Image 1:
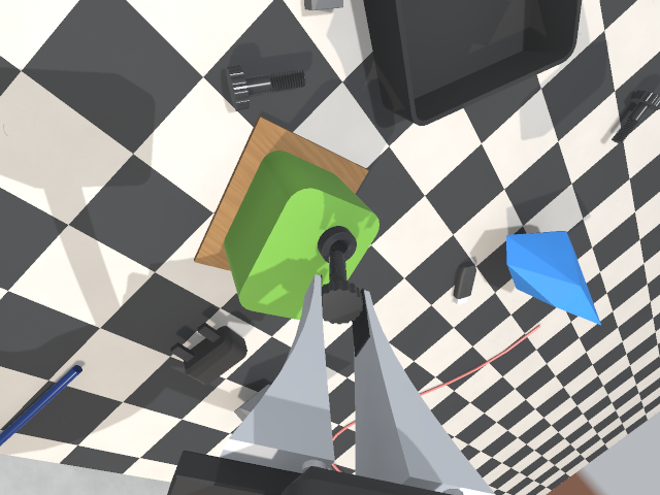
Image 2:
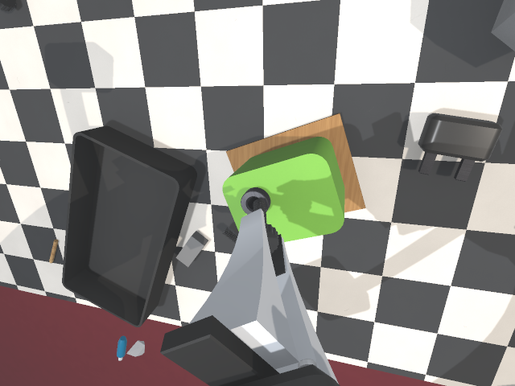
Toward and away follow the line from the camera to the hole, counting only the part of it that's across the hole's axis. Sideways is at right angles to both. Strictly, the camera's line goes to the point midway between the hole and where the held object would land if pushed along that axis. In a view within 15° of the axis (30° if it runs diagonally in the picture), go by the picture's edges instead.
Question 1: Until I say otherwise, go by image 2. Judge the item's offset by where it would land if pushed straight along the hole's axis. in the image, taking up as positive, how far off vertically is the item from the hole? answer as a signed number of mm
+1.4 mm
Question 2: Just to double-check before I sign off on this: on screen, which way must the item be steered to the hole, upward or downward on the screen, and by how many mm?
Downward, 1.4 mm
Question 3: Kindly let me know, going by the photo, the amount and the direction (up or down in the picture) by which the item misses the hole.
Up, 1.4 mm
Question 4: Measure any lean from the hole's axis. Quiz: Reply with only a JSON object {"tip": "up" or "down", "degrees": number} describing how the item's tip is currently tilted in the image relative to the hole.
{"tip": "up", "degrees": 12}
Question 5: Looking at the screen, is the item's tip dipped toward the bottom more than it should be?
No
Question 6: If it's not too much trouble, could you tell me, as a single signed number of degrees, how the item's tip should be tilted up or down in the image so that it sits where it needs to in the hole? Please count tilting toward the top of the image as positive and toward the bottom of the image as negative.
-12°
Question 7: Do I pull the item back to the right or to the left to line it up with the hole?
left
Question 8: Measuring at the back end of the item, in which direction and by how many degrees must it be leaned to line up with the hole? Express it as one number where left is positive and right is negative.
+16°
